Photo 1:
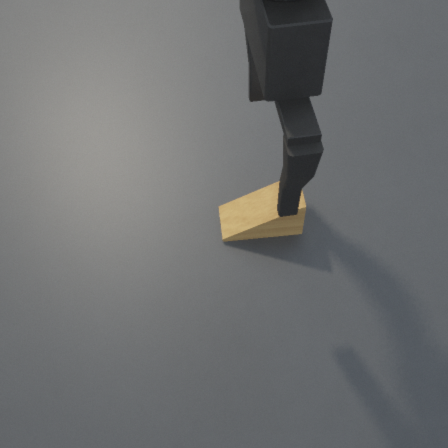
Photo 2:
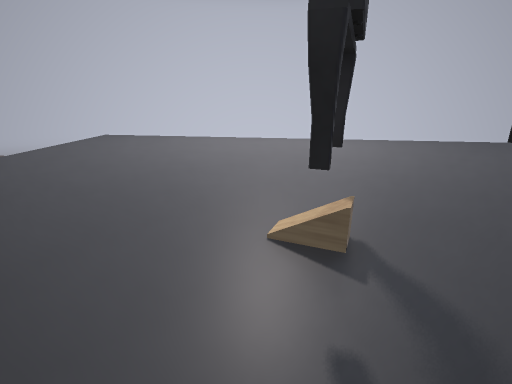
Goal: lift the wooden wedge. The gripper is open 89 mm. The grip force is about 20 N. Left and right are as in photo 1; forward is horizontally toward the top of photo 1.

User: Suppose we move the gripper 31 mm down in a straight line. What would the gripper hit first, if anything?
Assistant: Nothing
